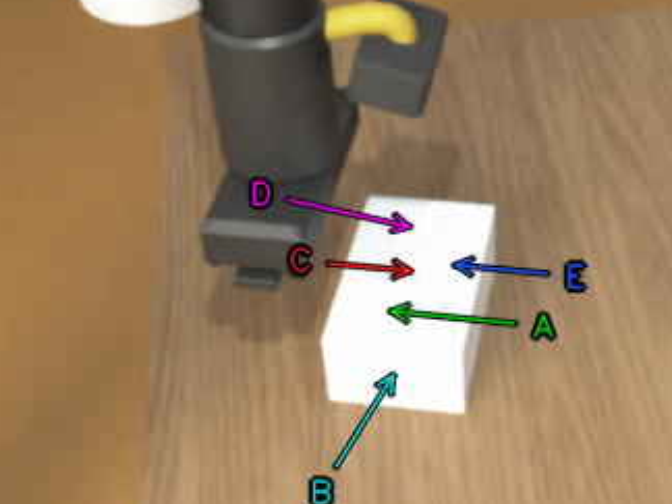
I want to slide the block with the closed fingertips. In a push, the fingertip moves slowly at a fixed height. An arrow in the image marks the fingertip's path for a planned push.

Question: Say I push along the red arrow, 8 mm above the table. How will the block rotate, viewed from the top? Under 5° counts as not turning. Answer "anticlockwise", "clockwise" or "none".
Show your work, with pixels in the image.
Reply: The push goes from (328, 263) to (410, 270).
In the image, it goes mostly right.
The center of mass is at (414, 300). Projected to the push's height, it's at (415, 317).
The push's line passes above the center of mass.
Pushing right, above the center of mass, turns it clockwise.
Answer: clockwise
